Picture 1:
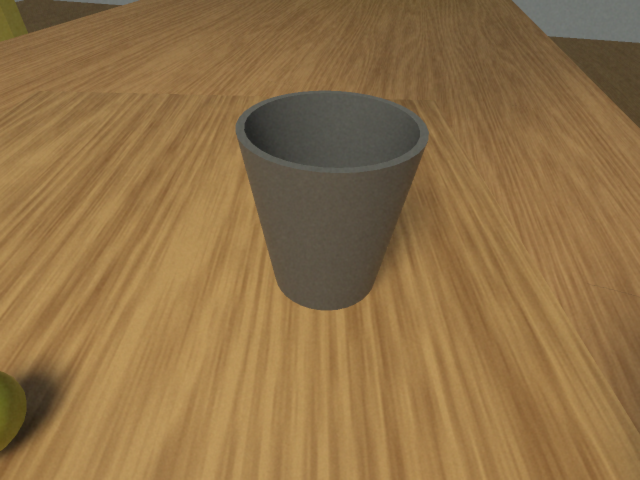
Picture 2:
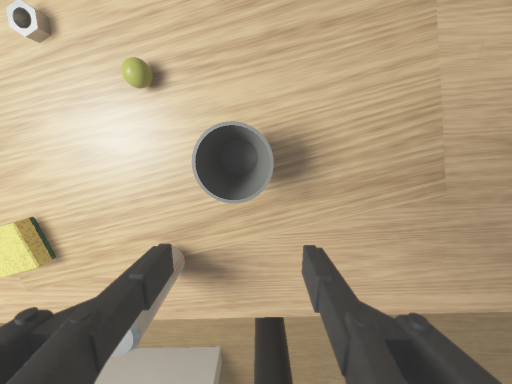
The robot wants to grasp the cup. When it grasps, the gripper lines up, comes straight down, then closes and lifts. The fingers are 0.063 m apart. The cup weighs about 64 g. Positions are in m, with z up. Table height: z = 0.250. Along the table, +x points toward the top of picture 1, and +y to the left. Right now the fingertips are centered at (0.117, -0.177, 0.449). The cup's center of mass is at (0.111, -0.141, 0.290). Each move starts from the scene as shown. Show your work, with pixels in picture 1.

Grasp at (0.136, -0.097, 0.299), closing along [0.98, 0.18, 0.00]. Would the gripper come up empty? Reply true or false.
Open fingertips: (243, 143) and (247, 204)
Their height above the table: 0.049 m
Way in: a finger hits the cup at (235, 131).
Answer: true

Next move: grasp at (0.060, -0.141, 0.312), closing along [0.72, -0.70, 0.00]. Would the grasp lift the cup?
Open fingertips: (266, 294) and (387, 212)
Their height above the table: 0.062 m
Way in: a finger hits the cup at (408, 160).
Answer: No
